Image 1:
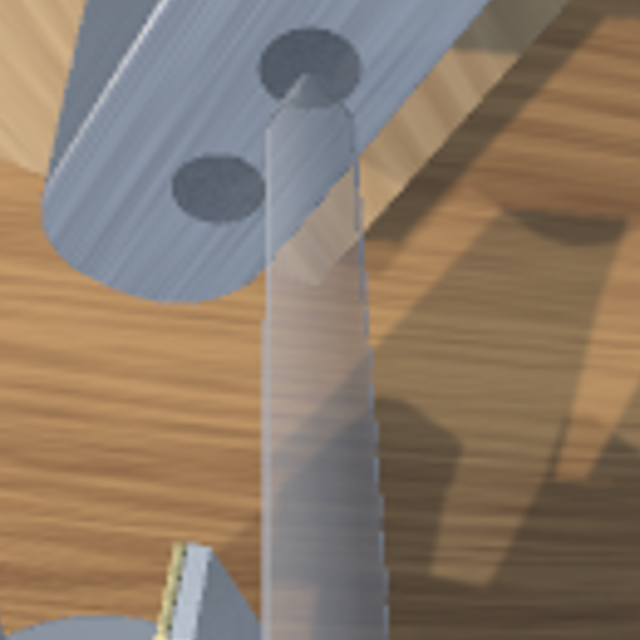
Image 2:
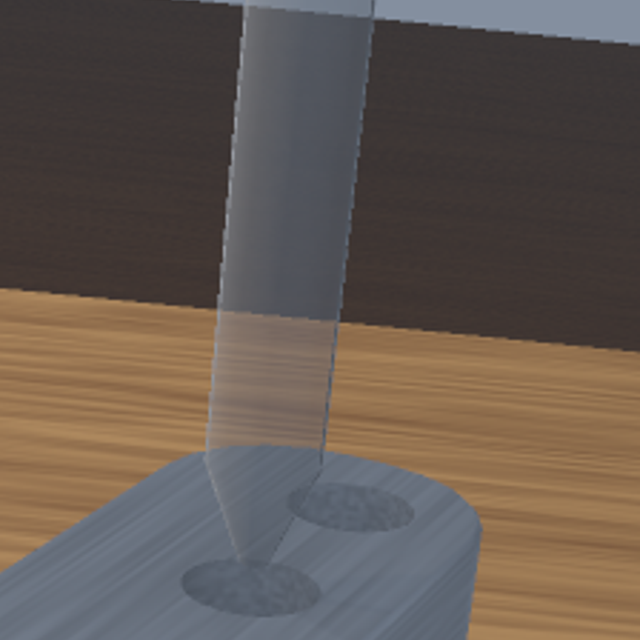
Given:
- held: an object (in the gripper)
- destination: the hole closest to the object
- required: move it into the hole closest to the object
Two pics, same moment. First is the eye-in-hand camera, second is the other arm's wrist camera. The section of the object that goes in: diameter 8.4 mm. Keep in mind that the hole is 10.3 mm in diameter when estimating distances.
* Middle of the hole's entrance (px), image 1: [310, 69]
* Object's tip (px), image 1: [310, 81]
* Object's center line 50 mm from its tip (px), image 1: [322, 517]
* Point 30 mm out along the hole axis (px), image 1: [312, 292]
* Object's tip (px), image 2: [253, 562]
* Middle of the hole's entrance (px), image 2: [251, 587]
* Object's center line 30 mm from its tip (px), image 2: [295, 147]
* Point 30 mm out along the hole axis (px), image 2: [289, 176]
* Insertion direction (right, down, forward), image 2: [-0.09, 0.88, 0.47]
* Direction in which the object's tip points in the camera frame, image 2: [-0.10, 0.88, 0.46]
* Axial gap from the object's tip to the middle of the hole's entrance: 2.0 mm
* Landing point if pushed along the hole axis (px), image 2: [251, 586]
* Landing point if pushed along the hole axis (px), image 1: [310, 69]
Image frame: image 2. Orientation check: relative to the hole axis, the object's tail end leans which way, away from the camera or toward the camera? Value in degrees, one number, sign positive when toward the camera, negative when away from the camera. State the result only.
0
